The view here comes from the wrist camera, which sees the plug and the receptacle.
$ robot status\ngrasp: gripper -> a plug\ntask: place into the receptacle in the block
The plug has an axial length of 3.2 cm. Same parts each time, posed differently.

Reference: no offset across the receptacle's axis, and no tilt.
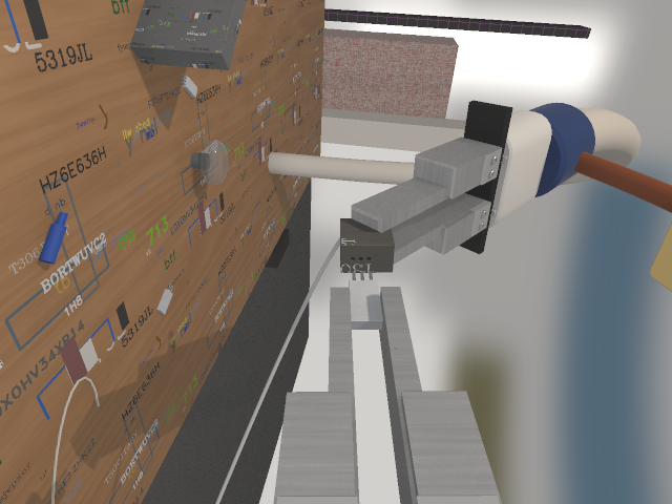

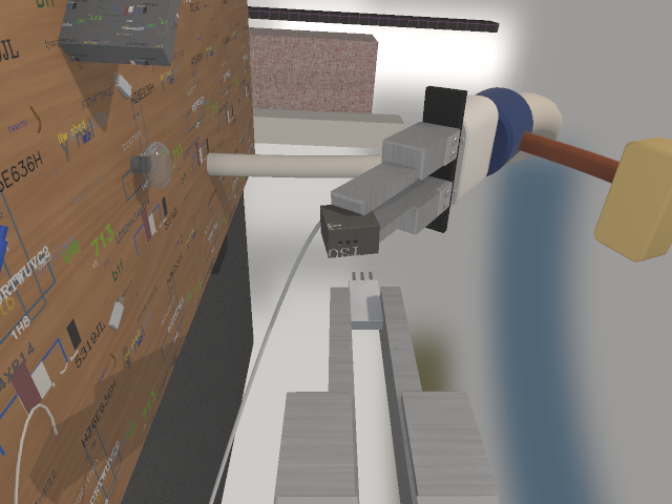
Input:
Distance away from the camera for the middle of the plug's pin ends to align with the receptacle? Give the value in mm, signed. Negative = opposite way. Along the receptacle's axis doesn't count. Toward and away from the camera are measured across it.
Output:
-5
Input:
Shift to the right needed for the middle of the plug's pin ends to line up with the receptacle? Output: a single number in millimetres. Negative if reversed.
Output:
-1
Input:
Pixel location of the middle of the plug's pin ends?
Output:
(362, 273)

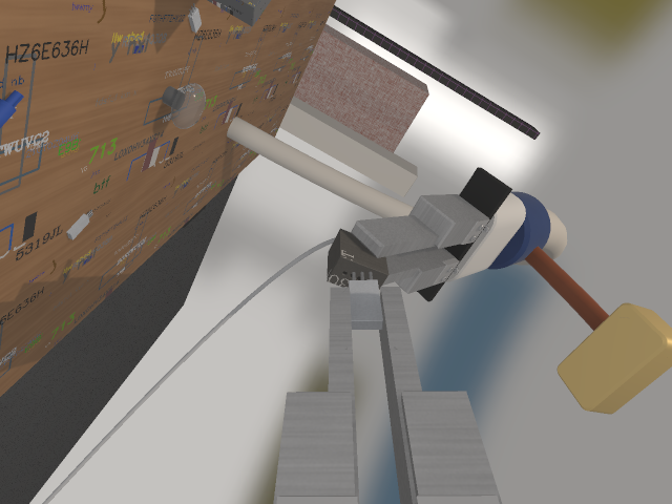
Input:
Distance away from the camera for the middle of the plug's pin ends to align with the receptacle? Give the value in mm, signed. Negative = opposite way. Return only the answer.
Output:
6
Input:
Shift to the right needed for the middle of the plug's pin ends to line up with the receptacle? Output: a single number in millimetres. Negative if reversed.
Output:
-4
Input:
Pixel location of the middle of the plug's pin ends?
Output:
(362, 273)

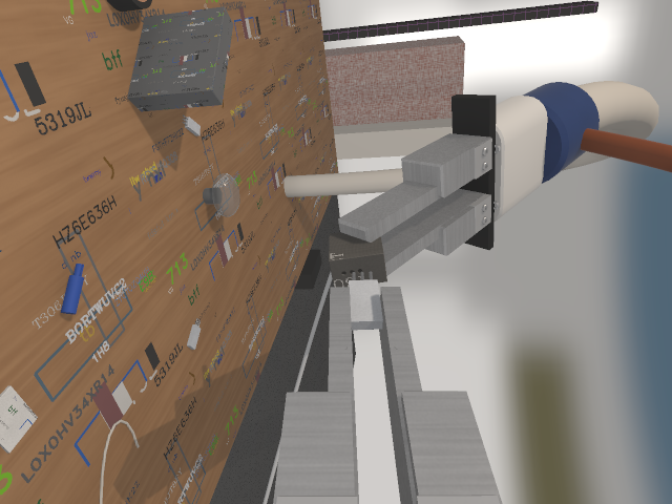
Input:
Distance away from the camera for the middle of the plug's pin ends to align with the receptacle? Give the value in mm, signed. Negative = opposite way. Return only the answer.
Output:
2
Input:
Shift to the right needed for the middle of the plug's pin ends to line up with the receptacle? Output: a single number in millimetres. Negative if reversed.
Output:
-4
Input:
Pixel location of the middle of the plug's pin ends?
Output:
(362, 273)

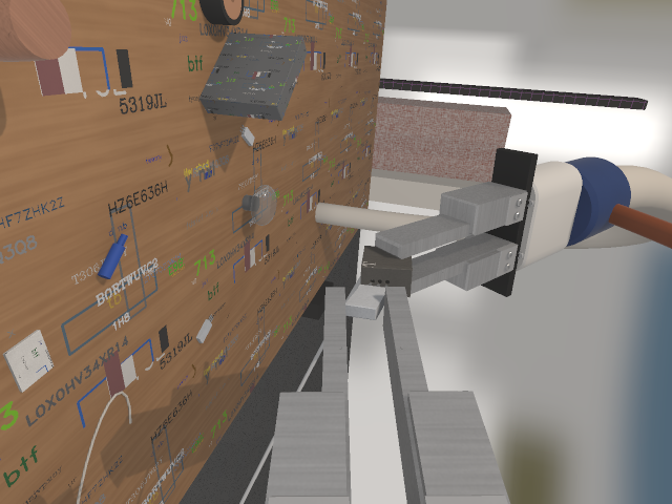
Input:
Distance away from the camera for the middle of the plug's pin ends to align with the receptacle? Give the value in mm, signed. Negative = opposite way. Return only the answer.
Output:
7
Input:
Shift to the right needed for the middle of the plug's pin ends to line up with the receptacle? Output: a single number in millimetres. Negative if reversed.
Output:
0
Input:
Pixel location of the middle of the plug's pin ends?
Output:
(378, 285)

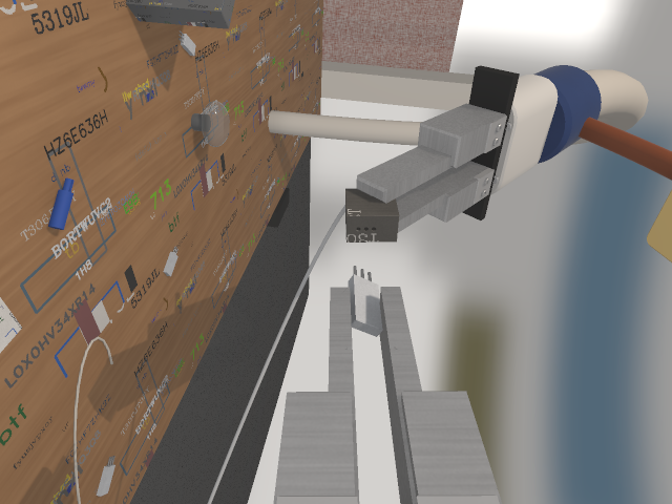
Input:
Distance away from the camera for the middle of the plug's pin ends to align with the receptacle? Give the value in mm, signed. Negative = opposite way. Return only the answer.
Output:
-4
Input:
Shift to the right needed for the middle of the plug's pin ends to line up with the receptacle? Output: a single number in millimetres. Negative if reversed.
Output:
3
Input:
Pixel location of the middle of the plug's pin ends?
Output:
(362, 269)

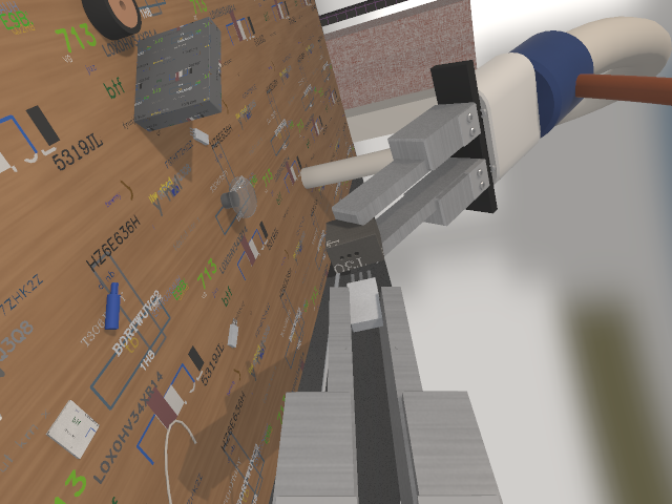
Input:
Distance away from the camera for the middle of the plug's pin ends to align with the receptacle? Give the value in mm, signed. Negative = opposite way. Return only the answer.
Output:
1
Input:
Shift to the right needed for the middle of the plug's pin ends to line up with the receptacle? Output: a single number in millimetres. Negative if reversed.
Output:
-4
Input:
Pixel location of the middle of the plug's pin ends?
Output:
(360, 273)

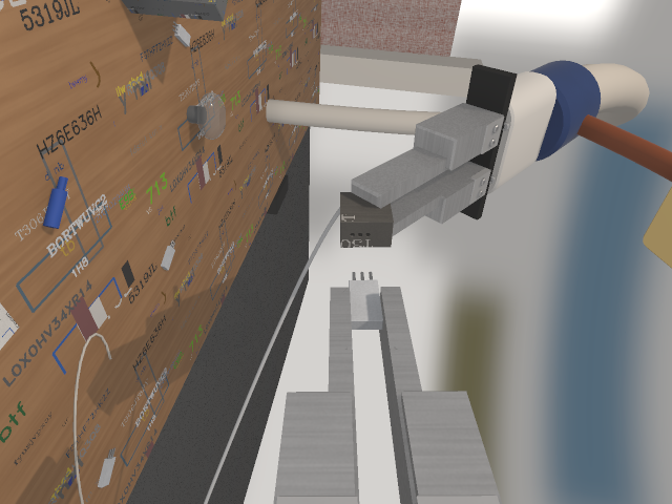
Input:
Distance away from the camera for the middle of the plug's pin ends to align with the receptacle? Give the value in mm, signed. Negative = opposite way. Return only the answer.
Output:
-4
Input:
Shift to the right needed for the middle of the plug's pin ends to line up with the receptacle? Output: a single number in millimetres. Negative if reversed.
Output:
0
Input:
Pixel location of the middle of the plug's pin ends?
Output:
(362, 273)
